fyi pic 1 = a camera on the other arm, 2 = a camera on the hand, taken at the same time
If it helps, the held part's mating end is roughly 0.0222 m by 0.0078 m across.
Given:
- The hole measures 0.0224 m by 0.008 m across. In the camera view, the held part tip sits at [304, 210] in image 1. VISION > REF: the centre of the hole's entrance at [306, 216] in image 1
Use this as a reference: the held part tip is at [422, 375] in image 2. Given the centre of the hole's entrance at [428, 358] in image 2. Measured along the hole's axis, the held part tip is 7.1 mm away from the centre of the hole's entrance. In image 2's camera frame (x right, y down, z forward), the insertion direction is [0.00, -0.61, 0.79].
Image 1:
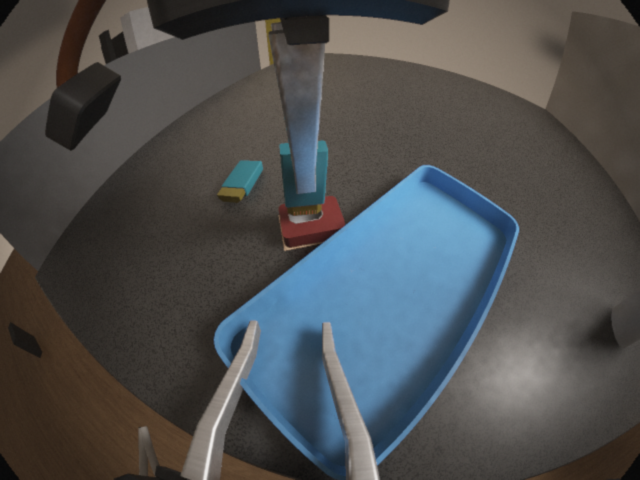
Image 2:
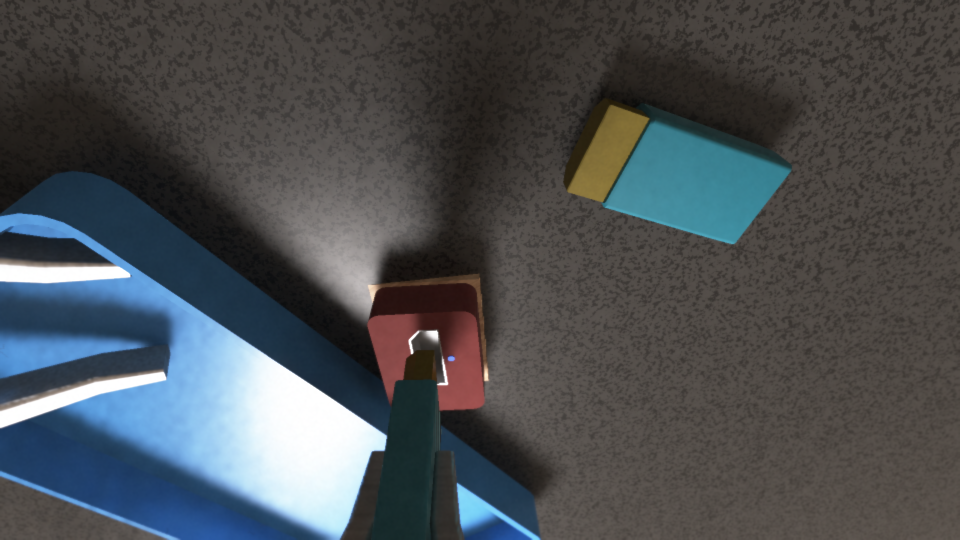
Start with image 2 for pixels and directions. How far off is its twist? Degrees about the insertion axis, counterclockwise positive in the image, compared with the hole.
-4.0

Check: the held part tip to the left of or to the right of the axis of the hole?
Left

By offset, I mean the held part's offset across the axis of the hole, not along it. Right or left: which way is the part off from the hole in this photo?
It's off to the left.

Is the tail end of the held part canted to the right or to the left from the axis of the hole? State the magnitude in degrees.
0.5 deg right

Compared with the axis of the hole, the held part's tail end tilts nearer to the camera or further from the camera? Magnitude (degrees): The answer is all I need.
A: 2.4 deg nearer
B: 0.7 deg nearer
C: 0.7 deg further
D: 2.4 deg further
D

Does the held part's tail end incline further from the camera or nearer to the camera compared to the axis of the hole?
Further
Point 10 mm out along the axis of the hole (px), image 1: [305, 206]
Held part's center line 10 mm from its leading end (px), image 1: [304, 200]
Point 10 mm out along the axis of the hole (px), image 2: [425, 386]
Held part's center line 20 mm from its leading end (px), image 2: [416, 440]
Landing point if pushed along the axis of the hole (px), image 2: [424, 356]
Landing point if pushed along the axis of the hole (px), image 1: [305, 217]
